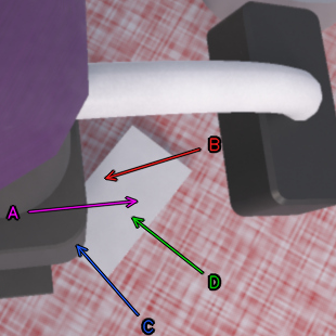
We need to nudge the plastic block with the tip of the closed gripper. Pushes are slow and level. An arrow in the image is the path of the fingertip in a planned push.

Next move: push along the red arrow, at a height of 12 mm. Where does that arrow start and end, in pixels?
From (199, 149) to (106, 178)

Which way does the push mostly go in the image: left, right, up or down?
left

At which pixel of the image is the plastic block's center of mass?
(119, 203)

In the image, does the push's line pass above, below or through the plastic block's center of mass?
Above it

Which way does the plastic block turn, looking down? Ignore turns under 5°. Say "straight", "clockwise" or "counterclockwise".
counterclockwise
